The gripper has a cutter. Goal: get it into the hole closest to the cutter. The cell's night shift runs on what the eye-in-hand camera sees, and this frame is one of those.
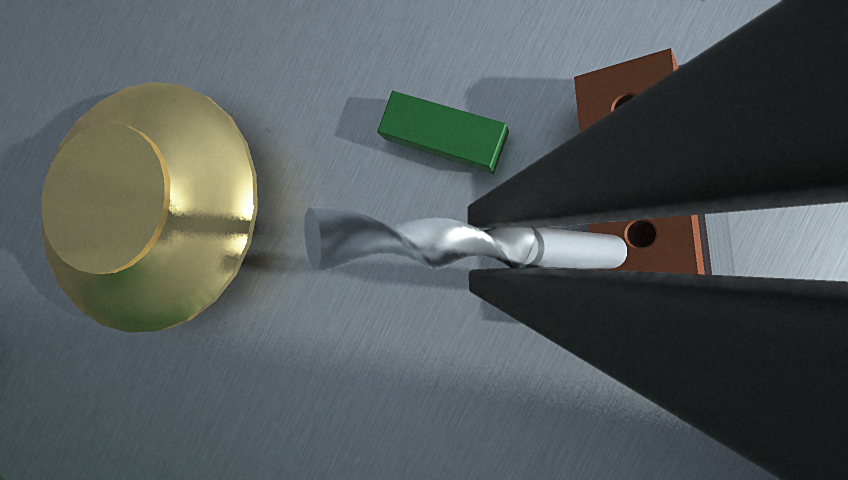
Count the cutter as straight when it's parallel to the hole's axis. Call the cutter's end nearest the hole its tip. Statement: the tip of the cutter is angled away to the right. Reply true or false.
true

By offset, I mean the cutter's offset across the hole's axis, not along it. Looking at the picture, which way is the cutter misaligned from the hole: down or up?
Down

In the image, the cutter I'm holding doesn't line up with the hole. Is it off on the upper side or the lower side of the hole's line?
lower

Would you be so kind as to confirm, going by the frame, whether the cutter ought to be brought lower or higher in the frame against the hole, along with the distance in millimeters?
Higher, 6.4 mm

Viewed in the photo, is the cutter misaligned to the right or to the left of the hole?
Right

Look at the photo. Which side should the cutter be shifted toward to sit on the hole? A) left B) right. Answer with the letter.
A
